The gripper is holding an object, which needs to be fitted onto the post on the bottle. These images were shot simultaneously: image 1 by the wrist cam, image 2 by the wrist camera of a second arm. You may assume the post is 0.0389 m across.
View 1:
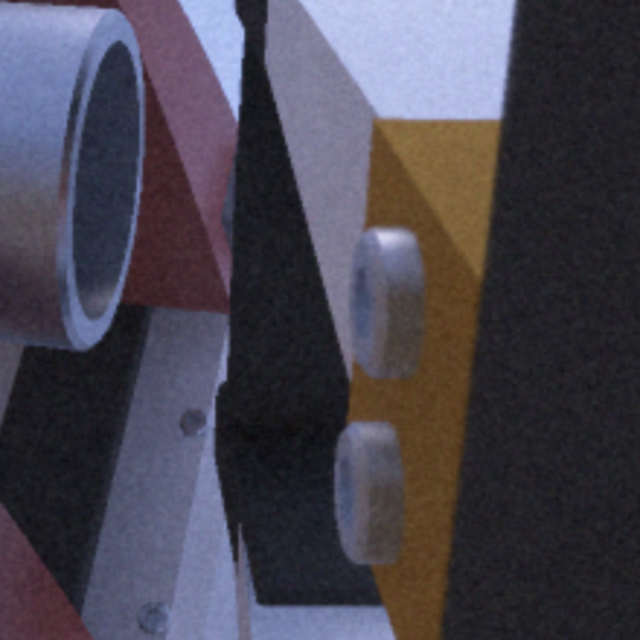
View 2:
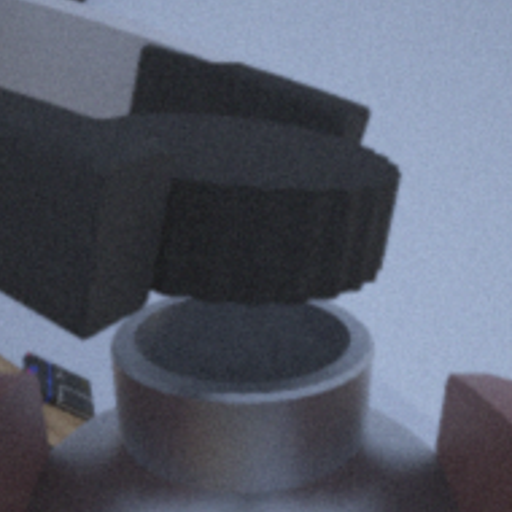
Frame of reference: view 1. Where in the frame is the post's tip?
[109, 181]
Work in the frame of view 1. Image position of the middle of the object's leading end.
[237, 222]
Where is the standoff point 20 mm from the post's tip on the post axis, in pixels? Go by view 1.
[285, 198]
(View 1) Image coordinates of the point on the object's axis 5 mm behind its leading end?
[282, 224]
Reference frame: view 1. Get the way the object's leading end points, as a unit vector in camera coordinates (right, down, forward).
[-0.99, -0.05, 0.14]
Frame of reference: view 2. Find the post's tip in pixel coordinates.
[242, 331]
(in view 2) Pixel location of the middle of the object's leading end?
[221, 236]
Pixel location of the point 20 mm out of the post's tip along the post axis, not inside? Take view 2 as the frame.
[242, 198]
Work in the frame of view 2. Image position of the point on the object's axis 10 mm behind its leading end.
[229, 165]
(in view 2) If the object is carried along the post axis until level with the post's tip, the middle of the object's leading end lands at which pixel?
[223, 336]
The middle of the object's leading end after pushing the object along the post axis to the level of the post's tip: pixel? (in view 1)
[105, 209]
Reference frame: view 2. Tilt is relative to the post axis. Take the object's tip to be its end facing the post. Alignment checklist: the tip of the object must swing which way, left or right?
right
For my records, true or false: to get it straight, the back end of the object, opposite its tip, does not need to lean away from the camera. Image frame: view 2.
False
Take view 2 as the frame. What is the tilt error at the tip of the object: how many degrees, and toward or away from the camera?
3° away from the camera
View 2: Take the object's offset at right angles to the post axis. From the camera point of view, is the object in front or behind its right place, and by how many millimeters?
In front, 2 mm
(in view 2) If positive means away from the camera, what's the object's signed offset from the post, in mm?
-2 mm
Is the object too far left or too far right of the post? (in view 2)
left
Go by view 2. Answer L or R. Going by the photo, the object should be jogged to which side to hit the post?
R
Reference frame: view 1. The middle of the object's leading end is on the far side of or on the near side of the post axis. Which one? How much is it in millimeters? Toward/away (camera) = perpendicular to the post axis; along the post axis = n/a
1 mm to the near side
